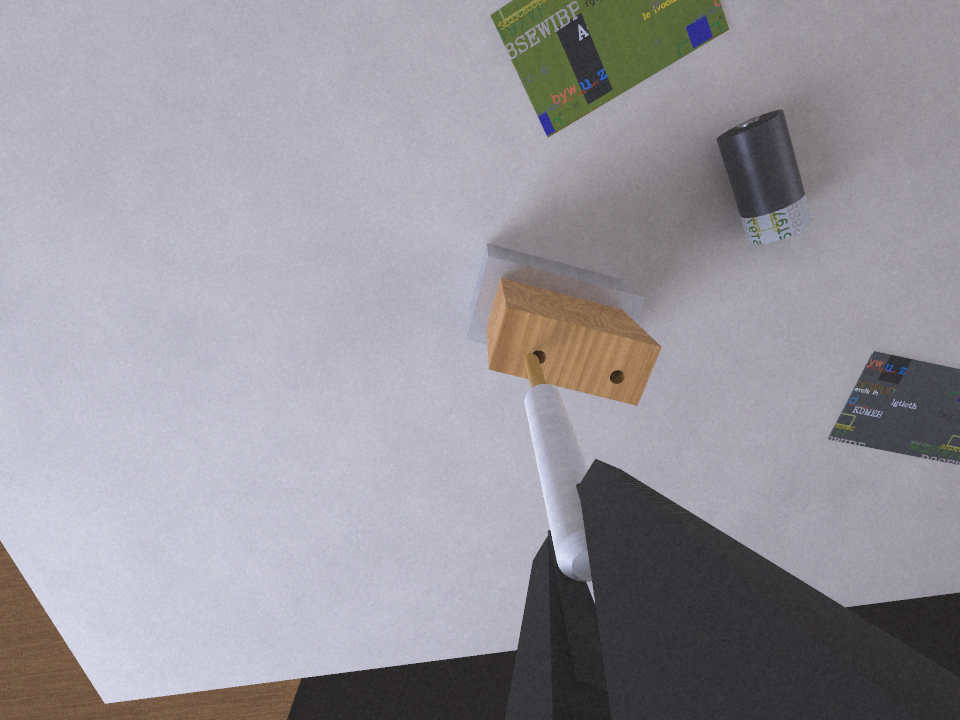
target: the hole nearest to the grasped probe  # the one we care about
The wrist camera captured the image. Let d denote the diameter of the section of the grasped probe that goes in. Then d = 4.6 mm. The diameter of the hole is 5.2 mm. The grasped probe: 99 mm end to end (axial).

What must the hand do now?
Shift the grasped probe 3 mm right and 2 mm farther from the camera. Then guide it straight in.
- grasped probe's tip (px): (529,353)
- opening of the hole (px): (538,357)
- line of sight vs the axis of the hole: 21°
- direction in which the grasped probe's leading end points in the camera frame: [0.00, -0.33, 0.94]
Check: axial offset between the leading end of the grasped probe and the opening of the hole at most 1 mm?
yes
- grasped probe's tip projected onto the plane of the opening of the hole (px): (529,353)
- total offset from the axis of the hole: 3 mm
